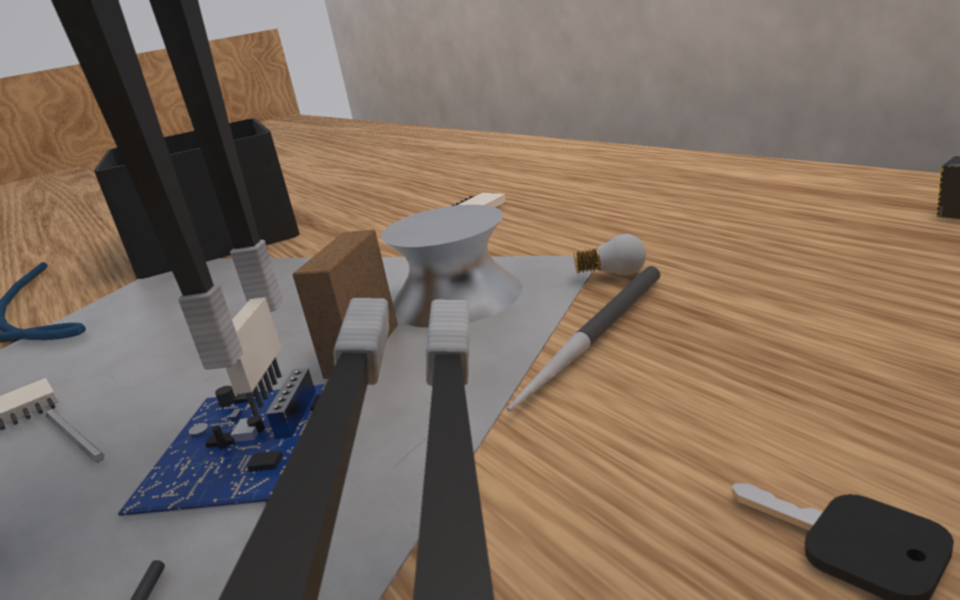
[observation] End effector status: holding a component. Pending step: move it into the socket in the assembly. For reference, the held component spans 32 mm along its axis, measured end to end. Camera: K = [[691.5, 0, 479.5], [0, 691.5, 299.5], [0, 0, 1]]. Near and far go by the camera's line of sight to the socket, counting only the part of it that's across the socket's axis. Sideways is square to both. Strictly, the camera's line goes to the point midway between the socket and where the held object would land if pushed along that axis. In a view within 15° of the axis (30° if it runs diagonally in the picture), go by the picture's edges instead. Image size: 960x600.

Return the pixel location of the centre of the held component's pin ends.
(268, 394)

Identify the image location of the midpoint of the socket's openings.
(288, 389)

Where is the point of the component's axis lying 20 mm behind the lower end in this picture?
(251, 346)

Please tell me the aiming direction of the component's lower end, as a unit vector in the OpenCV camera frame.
[0.17, 0.90, 0.40]

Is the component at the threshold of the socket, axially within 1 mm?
No

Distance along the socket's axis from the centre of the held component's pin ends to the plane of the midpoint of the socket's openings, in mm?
7.1 mm

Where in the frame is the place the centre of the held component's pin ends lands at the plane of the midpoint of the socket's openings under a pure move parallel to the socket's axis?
(273, 411)

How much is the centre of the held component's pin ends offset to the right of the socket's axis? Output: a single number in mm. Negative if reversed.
-7.5

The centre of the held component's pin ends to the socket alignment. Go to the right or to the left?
Right

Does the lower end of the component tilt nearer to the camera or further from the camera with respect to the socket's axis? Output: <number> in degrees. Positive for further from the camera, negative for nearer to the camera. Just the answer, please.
0

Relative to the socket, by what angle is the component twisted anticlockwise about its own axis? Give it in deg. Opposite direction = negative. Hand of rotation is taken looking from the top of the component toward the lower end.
0

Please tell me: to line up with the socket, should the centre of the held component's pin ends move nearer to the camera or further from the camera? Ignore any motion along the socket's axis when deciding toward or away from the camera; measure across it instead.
Further

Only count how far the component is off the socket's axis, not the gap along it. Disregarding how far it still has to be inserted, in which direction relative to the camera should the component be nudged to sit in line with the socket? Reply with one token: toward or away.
away
